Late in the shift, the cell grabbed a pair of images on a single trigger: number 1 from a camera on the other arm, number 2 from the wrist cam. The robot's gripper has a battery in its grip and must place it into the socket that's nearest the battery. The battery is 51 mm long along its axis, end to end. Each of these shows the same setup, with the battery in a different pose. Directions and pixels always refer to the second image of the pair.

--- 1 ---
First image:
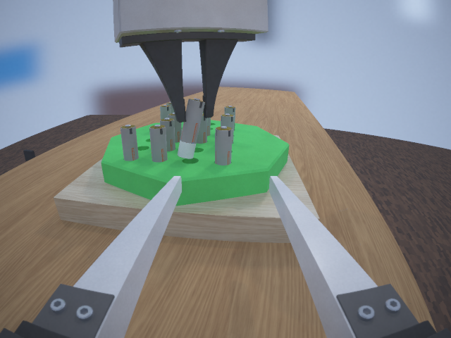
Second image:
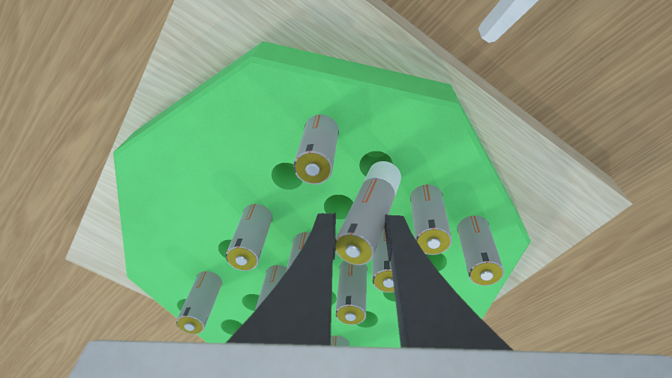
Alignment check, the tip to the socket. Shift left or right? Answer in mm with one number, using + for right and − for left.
-4
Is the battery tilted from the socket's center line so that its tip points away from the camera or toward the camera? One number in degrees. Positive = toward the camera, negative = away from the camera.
-1.2
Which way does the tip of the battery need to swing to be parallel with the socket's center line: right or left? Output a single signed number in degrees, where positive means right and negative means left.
-13.3
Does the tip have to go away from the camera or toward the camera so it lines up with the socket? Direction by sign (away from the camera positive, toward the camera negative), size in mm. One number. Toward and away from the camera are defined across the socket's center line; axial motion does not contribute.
-3
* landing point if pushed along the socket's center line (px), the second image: [384, 170]
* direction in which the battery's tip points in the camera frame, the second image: [0.31, -0.54, 0.79]

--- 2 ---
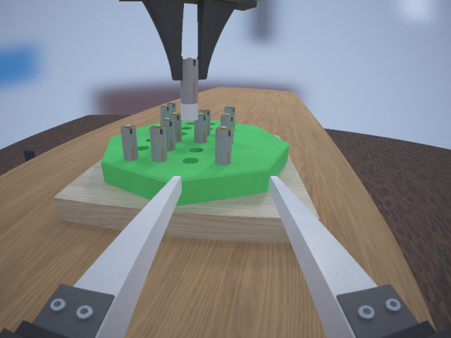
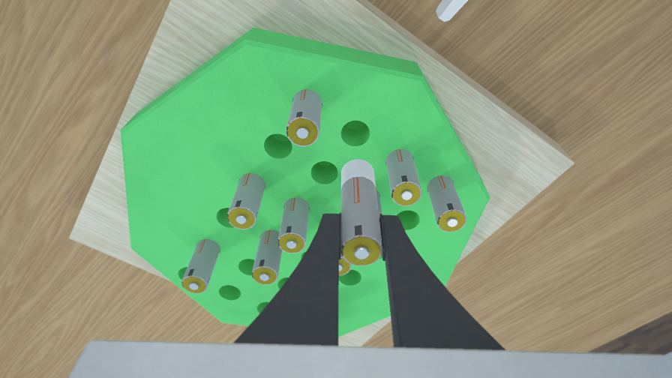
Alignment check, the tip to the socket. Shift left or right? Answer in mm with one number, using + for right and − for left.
0
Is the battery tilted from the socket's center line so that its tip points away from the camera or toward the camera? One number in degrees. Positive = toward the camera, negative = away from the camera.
0.0
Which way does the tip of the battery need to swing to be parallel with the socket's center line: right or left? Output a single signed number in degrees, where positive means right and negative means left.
0.0
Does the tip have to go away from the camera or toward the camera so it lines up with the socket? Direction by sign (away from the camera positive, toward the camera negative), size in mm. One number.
0
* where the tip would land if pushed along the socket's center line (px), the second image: [355, 133]
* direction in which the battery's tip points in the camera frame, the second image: [0.01, -0.57, 0.82]
